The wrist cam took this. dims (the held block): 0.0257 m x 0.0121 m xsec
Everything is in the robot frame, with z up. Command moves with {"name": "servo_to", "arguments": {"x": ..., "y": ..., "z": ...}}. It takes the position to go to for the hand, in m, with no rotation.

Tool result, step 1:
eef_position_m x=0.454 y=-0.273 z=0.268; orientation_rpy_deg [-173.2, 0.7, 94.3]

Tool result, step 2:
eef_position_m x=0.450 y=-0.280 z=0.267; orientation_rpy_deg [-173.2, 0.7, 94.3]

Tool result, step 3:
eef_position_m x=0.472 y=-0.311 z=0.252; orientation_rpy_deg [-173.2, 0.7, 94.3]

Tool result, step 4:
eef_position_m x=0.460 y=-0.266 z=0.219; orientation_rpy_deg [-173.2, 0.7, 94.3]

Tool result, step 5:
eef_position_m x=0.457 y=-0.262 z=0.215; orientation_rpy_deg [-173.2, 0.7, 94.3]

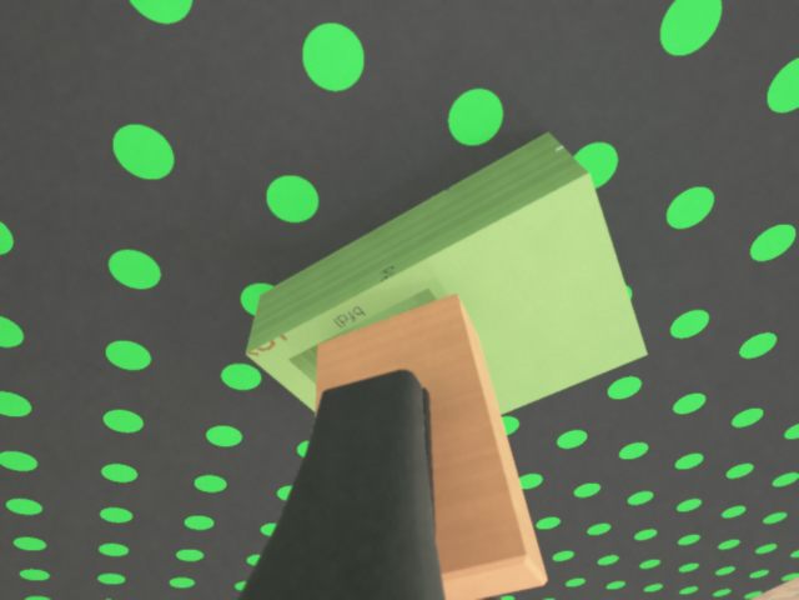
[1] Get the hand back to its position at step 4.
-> {"name": "servo_to", "arguments": {"x": 0.460, "y": -0.266, "z": 0.219}}
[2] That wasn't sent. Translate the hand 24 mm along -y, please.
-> {"name": "servo_to", "arguments": {"x": 0.457, "y": -0.286, "z": 0.215}}
